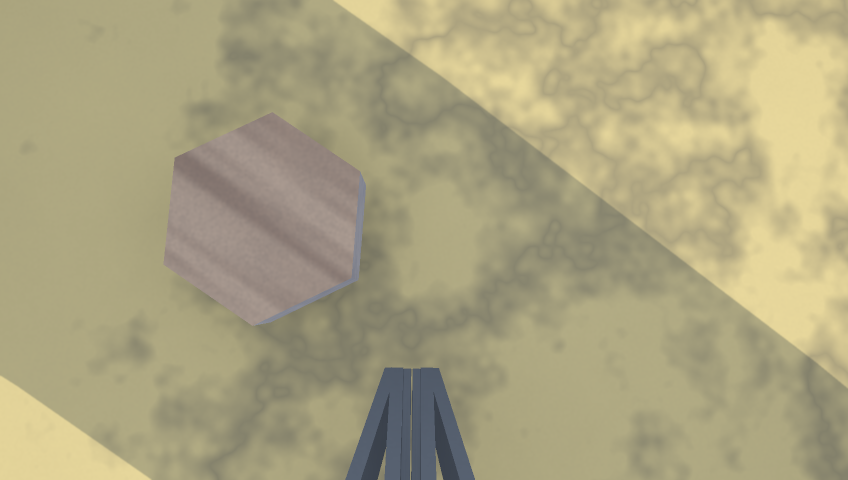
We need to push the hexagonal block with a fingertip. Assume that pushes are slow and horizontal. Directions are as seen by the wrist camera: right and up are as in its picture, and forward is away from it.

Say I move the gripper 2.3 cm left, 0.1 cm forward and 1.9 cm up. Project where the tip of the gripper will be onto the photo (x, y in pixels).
(279, 274)

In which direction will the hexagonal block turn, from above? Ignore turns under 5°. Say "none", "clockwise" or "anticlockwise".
clockwise

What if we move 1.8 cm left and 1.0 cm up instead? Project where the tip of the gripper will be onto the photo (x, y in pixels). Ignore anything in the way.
(307, 325)

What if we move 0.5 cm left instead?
(385, 386)

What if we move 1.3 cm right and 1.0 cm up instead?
(488, 327)
